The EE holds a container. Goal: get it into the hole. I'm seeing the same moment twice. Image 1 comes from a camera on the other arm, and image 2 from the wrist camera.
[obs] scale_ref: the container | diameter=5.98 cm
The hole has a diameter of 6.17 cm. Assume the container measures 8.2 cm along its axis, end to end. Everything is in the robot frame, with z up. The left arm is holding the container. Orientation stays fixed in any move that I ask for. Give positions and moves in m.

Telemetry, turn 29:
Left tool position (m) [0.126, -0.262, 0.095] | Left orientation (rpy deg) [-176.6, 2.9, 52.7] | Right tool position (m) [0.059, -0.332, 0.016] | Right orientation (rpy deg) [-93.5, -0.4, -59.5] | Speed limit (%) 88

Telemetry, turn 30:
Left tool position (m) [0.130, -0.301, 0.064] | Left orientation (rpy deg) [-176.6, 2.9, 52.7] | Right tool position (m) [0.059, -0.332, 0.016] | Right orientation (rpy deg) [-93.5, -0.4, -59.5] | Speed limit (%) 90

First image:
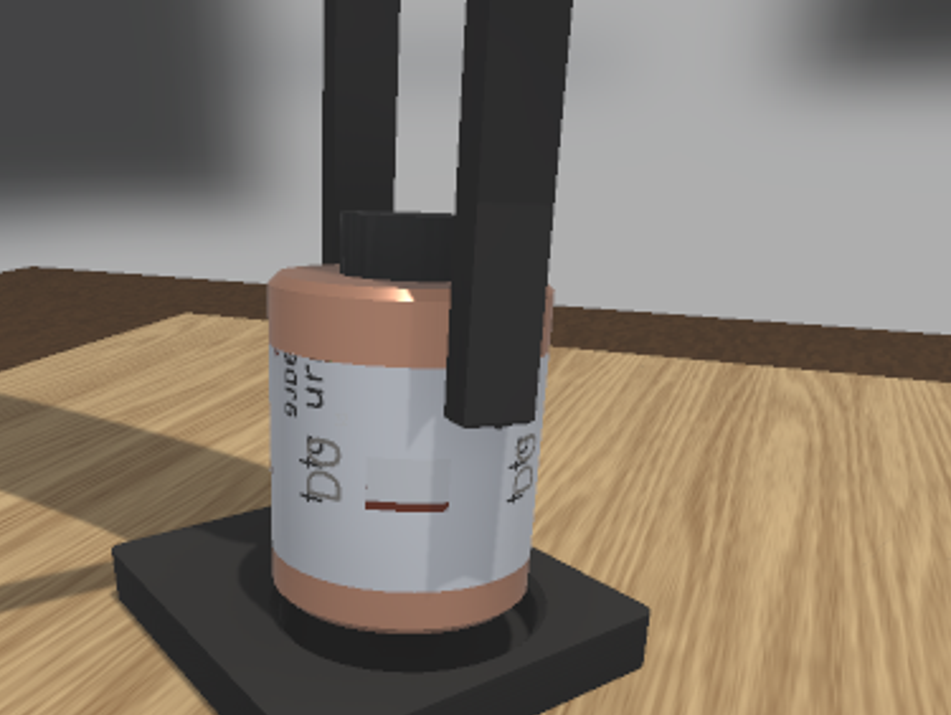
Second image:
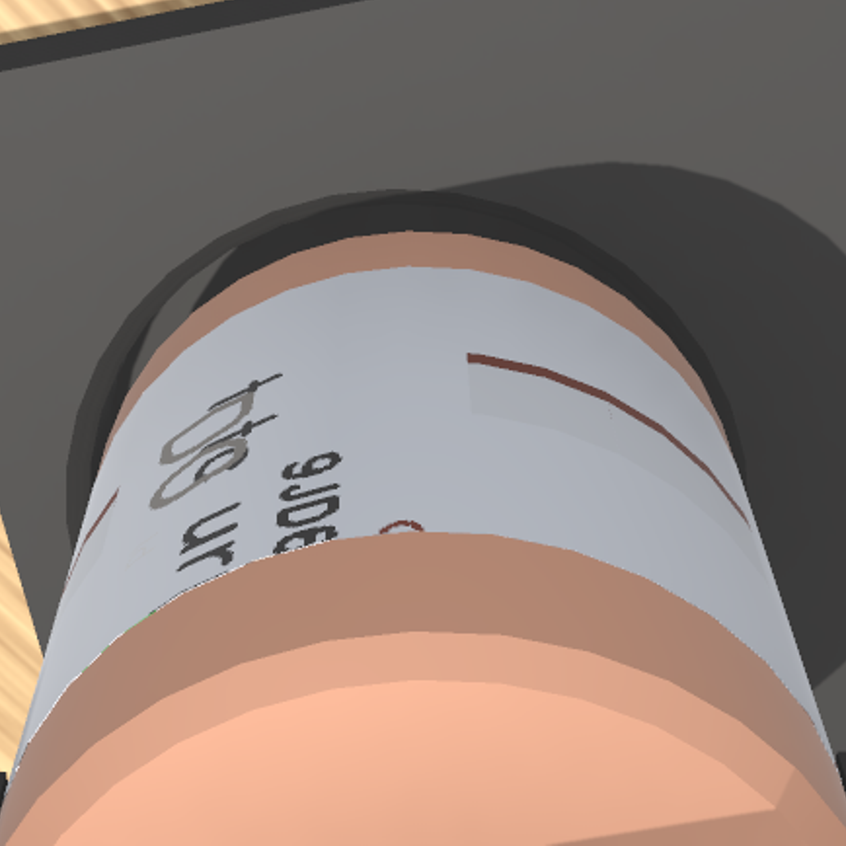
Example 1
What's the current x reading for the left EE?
0.130 m
